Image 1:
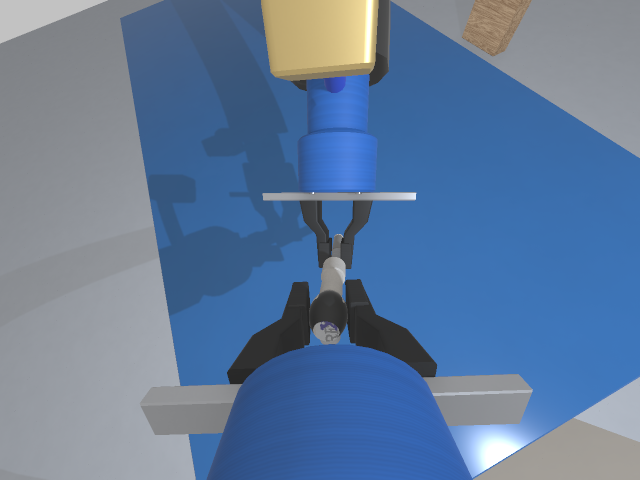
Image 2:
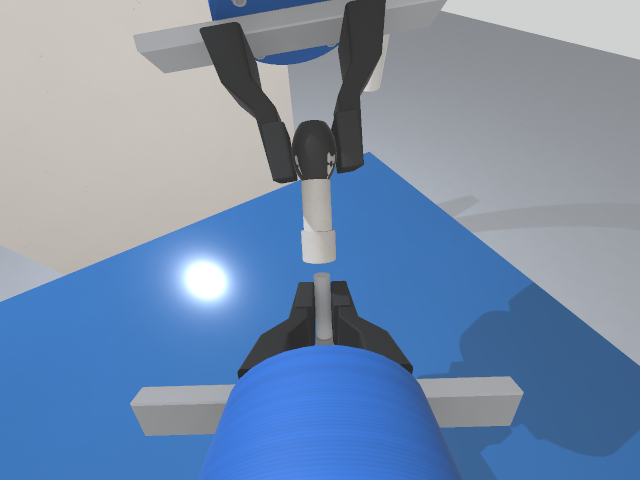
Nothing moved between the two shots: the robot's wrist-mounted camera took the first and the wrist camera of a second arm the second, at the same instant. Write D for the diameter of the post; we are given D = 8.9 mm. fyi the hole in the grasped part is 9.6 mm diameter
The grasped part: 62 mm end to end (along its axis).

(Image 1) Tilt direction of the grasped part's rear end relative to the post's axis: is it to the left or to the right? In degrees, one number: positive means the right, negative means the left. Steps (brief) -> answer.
Leading end at [334, 266]
50 mm back along its center line: [328, 314]
If it were straight, that would be at [328, 314]
The difference has a component of 0.0 px to the right
At about 1.92 px/mm, that's 0.0 / 1.92 = 0.0 mm
Its rear end leans asin(0.0 / 50) = 0° that way
Answer: 0
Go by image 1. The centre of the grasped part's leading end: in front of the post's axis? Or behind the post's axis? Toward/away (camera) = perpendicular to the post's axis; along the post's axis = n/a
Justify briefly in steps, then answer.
Image 1: leading end at [334, 266], post at [334, 272]
Image 2: leading end at [319, 259], post at [321, 274]
Let g be the gap along the axis, d the offset away from image 1's camera, and s the offset to the right in image 1
s ≈ -0.7 mm
In image 1 it looks -4.0 mm out along the axis: 0.53 g + 0.85 d = -4.0
In image 2 it looks 7.3 mm out along the axis: 0.95 g + 0.3 d + 0.04 s = 7.3
Solving: g = 11.5 mm, d = -11.8 mm
Answer: In front
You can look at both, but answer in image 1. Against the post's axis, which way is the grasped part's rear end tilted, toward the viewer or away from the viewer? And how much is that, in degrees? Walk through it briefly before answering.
If it were straight, the grasped part would be seen about 30° from end-on
It's seen about 30° from end-on
Its rear end leans 30 - 30 = 0°
Answer: 0°
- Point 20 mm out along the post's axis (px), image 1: [332, 286]
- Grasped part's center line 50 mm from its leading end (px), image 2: [314, 152]
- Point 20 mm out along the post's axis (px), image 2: [319, 238]
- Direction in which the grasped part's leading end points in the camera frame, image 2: [0.05, 0.99, 0.15]
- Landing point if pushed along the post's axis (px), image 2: [320, 282]
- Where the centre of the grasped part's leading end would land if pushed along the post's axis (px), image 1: [335, 259]
